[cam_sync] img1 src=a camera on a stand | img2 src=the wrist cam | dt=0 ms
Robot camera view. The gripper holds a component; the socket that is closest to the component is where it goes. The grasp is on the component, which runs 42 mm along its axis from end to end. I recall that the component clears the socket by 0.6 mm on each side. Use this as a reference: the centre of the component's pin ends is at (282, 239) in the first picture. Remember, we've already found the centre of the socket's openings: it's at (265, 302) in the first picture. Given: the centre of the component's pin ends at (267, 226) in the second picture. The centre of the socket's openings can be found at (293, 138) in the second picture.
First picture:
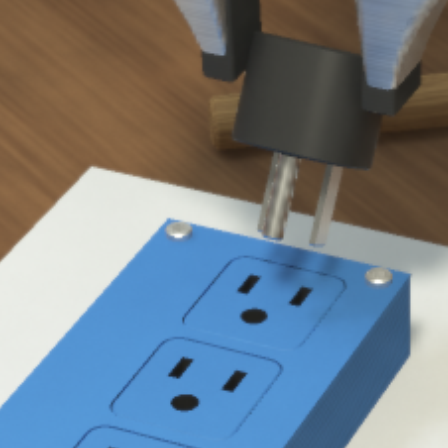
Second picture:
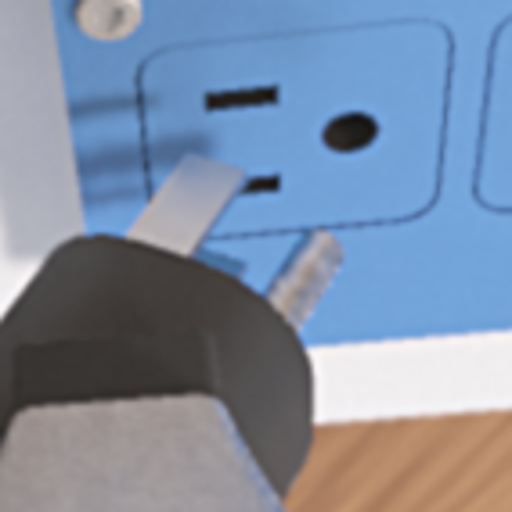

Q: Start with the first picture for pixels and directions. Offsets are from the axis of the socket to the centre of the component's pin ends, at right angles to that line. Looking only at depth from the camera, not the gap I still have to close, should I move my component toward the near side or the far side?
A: Toward the near side.
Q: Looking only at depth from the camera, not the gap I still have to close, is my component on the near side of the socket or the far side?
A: It's on the far side.
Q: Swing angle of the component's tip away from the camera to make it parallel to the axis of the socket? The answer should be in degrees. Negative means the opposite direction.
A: 28
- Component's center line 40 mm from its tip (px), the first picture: (322, 57)
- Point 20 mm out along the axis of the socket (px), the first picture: (262, 225)
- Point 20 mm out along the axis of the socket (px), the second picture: (315, 280)
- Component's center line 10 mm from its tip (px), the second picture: (221, 294)
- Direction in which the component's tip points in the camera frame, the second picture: [0.53, -0.69, 0.50]
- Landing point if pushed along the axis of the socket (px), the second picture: (253, 123)
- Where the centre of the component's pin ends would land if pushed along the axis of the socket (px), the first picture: (283, 295)
